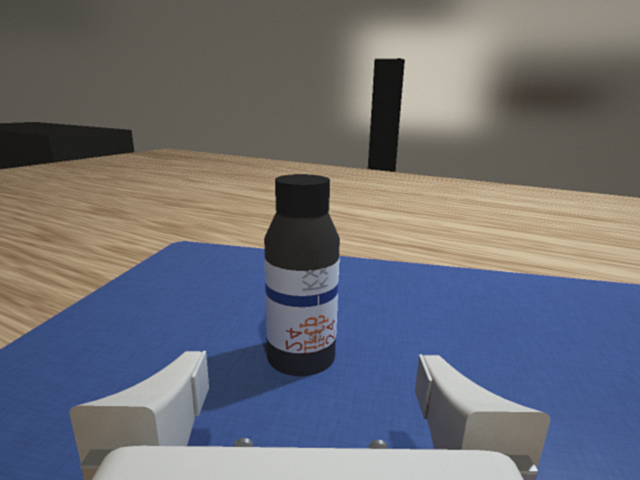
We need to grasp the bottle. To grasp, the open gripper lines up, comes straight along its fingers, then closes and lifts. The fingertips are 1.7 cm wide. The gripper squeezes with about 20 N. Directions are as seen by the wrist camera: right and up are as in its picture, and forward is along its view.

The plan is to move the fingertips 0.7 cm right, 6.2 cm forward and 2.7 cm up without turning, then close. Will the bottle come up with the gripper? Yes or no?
No
